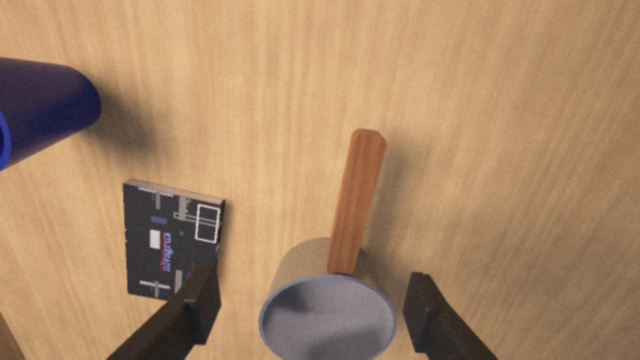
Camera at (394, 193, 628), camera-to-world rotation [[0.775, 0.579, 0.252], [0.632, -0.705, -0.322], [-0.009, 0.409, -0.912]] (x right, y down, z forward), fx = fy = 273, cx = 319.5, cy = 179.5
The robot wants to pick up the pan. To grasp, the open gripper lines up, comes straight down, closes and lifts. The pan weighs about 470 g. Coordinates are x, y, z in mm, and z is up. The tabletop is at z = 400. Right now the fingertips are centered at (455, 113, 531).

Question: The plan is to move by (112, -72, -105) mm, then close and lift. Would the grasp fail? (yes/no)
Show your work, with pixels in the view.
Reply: Open fingertips: (314, 300) and (402, 304)
Their height above the table: 26 mm
Way in: clear.
The fingers overlap it by 34 mm from their tips.
Width at the pads: 9 mm
Once gripped, the pads press on it about 15° from head-on.
Weight: about 470 g
Center of mass: (328, 289), 58 mm horizontally from the middle of where it's gripped
The pads can hold that.
Answer: no

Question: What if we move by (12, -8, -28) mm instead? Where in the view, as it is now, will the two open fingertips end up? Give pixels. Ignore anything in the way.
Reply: (247, 265) and (397, 271)

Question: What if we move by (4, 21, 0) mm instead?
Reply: (251, 263) and (445, 271)
